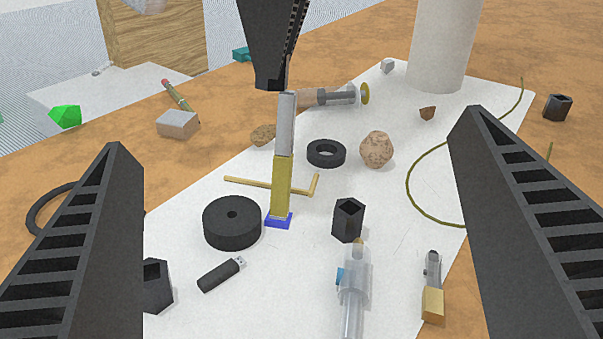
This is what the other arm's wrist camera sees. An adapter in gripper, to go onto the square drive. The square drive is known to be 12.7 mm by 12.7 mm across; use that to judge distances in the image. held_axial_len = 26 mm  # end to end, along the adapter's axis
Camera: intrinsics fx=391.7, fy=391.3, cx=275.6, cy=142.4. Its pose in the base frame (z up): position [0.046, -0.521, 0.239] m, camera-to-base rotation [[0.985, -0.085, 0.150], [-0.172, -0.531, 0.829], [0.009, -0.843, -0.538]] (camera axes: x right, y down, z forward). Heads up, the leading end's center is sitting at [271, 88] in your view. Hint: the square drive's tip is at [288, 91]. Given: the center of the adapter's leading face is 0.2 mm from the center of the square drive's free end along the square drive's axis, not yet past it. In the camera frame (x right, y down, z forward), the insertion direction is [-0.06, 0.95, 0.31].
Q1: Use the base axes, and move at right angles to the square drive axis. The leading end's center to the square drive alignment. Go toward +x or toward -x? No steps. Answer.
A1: +x
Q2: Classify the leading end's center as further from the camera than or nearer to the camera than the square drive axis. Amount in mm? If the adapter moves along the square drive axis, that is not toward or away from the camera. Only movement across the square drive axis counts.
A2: Unclear from this view: probably between 8.0 mm nearer and 10.0 mm further. I'd look again from closer, or from another side.
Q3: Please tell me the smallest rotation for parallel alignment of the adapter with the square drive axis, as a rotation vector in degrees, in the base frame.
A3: [0, 0, 0]
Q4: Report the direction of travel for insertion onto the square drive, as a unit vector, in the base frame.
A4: [-0.10, -0.24, -0.97]
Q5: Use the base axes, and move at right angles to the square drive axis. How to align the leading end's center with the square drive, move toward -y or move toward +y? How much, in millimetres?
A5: Can't tell exactly from this view: somewhere between 15.0 mm -y and 3.0 mm -y. I'd look again from closer, or from another side.
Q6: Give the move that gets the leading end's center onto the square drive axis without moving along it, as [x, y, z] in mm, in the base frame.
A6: [11.7, -7.6, 0.7]
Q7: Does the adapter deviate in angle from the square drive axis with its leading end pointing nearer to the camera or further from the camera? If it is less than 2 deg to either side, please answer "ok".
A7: ok
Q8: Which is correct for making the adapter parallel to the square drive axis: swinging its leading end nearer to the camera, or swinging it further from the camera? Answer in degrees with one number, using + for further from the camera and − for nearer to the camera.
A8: 0
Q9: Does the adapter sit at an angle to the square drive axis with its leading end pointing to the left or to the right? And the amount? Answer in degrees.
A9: 0 deg
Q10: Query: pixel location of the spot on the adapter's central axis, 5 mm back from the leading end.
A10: [271, 81]
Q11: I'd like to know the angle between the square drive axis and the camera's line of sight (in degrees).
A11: 80
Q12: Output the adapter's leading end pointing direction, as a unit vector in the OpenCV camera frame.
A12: [-0.06, 0.95, 0.31]
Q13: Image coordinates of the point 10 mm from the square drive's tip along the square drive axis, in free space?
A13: [289, 77]
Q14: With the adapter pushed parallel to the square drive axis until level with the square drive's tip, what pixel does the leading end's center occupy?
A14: [271, 88]
